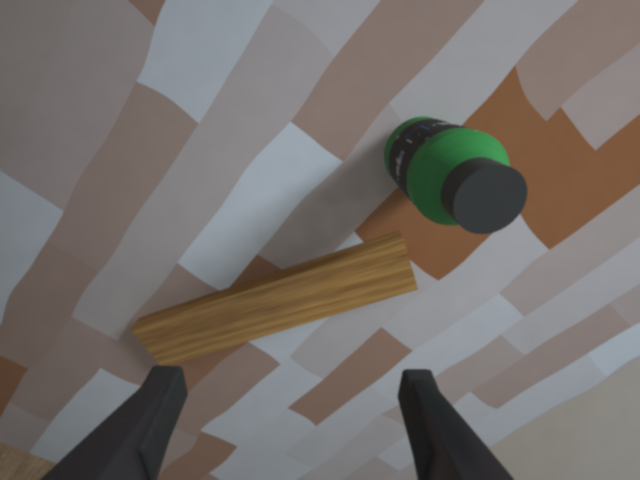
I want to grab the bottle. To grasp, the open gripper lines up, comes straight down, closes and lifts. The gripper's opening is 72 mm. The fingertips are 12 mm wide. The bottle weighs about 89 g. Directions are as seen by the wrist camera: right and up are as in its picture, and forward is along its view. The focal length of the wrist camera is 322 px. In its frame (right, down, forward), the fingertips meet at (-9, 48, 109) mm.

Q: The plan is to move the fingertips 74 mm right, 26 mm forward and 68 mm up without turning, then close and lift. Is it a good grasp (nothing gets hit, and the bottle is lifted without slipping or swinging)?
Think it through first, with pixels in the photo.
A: Open fingertips: (391, 190) and (560, 195)
Their height above the table: 83 mm
Way in: clear.
The fingers overlap it by 12 mm from their tips.
Width at the pads: 27 mm
Once gripped, the pads press on it head-on.
Weight: about 89 g
Center of mass: (440, 168), 1 mm horizontally from the middle of where it's gripped
The pads can hold that.
Answer: Yes.
